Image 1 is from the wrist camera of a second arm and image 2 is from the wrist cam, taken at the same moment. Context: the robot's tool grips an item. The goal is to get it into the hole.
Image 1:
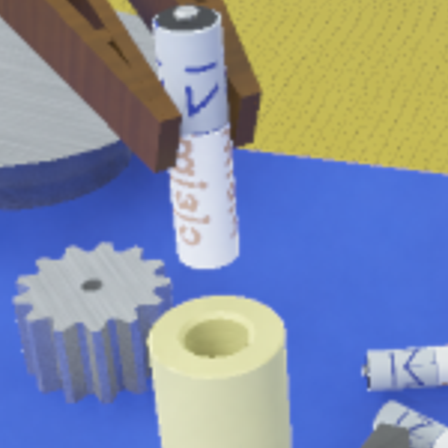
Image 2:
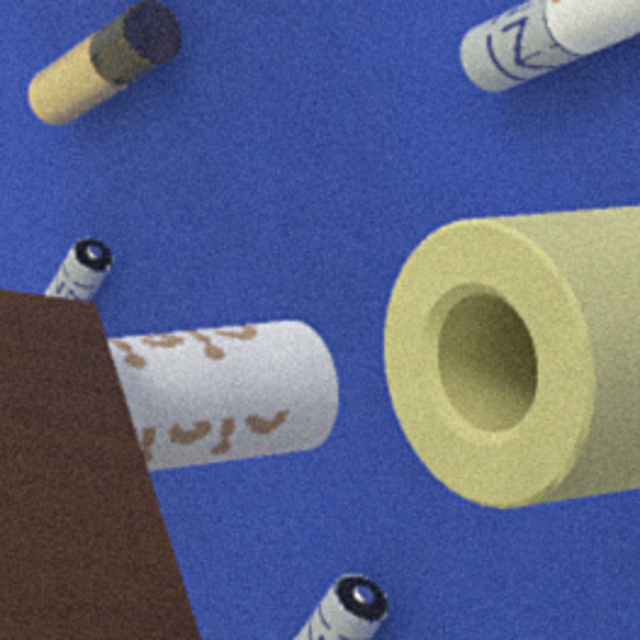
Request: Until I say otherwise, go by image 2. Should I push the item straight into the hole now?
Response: Yes. It's lined up and straight, so slide it straight in.
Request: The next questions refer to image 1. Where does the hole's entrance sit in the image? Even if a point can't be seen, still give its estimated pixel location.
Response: [216, 333]
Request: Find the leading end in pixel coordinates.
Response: [209, 253]
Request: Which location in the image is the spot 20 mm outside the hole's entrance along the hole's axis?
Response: [207, 241]
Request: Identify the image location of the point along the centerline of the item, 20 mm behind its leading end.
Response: [199, 153]
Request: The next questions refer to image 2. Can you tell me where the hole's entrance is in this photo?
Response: [476, 364]
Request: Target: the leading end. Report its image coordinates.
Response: [301, 384]
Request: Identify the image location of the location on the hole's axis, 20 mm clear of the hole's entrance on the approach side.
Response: [275, 387]
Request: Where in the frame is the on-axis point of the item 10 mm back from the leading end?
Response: [193, 397]
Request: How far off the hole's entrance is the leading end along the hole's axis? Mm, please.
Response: 18 mm
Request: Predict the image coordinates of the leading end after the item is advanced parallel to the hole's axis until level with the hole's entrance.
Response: [476, 364]
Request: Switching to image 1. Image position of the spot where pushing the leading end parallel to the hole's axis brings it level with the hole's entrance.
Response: [216, 333]
